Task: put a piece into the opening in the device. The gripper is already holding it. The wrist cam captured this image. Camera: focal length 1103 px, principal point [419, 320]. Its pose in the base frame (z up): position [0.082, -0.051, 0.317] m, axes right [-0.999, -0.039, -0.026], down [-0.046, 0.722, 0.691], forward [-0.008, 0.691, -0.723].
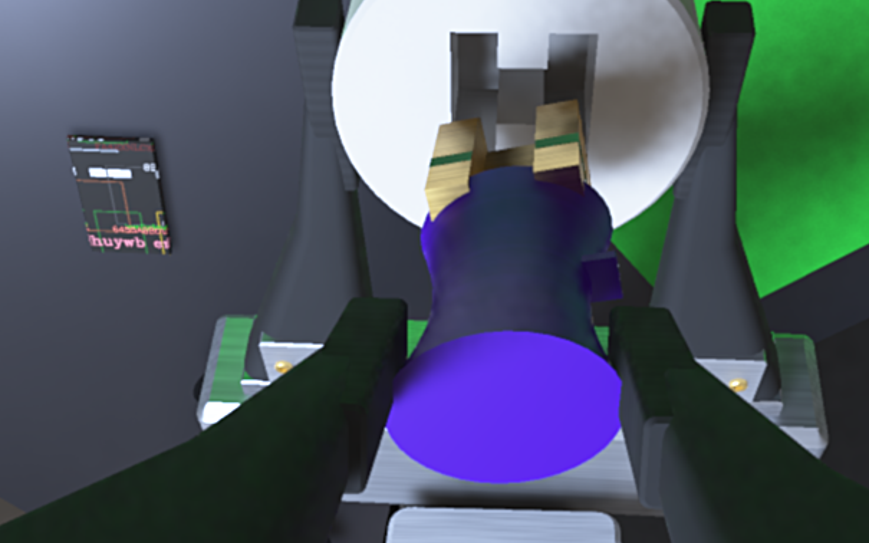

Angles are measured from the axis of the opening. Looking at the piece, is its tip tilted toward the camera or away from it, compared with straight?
away

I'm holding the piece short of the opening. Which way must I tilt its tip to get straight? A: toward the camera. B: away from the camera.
A

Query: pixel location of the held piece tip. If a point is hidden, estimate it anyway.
[520, 171]

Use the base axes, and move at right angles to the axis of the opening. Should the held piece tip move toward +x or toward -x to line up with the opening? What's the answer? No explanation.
+x

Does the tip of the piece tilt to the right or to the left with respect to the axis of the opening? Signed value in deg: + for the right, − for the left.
1

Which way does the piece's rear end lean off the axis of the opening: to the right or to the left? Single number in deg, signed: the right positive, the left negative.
-1

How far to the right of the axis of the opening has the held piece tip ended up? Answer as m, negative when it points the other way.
0.000

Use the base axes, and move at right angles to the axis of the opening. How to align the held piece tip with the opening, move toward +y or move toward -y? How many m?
-y, 0.007 m

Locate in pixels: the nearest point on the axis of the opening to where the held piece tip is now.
[520, 133]

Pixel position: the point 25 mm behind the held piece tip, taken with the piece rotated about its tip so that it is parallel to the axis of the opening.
[517, 278]

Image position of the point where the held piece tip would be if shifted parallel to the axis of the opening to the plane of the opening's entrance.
[521, 134]

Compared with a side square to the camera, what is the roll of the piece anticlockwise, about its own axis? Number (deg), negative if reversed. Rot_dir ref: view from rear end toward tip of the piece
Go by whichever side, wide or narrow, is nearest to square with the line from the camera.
14

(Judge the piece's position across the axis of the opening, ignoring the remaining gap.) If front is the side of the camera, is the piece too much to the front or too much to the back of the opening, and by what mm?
Too much to the back, 7 mm.

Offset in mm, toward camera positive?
-7 mm

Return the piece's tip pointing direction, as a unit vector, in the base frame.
[-0.09, 0.17, -0.98]

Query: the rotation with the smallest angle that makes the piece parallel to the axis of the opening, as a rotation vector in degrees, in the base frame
[-10, -2, 1]

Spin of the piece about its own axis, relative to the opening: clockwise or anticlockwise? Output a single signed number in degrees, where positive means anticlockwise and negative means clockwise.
13

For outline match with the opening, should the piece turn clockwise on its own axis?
Yes

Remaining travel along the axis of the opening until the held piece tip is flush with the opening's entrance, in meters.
0.010 m

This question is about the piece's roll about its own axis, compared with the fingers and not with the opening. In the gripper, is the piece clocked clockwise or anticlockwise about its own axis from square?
Anticlockwise
